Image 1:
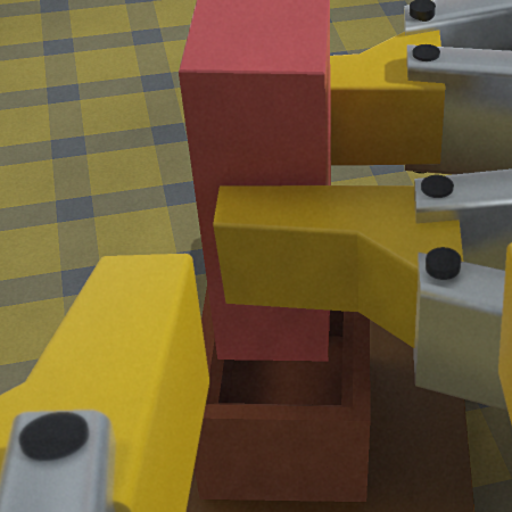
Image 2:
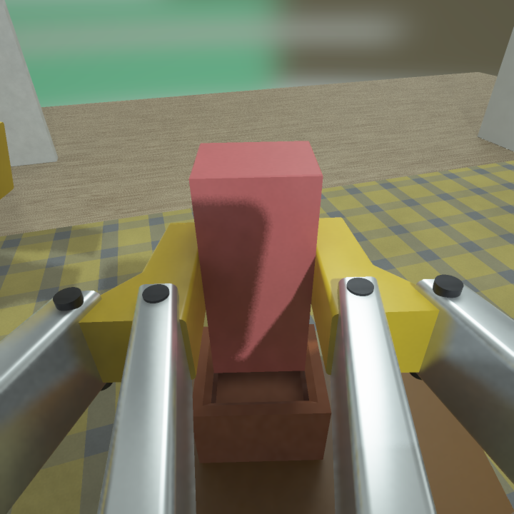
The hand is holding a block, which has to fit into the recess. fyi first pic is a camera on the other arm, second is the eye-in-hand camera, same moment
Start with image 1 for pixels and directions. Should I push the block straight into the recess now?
Yes. It's lined up and straight, so push it straight in.
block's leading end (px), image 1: [277, 311]
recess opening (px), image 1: [283, 341]
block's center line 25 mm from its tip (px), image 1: [270, 203]
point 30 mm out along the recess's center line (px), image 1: [277, 216]
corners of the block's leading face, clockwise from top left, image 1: [231, 265], [331, 267], [328, 362], [217, 360]
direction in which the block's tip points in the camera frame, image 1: [-0.01, 0.69, 0.73]
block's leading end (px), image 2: [258, 345]
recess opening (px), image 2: [259, 364]
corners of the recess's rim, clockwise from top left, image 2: [215, 337], [300, 335], [309, 396], [210, 399]
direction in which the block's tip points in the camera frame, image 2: [0.01, 0.81, 0.58]
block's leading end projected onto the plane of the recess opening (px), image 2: [258, 362]
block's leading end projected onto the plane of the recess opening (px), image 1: [279, 341]
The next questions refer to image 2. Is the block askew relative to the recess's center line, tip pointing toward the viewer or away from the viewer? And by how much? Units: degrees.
0°
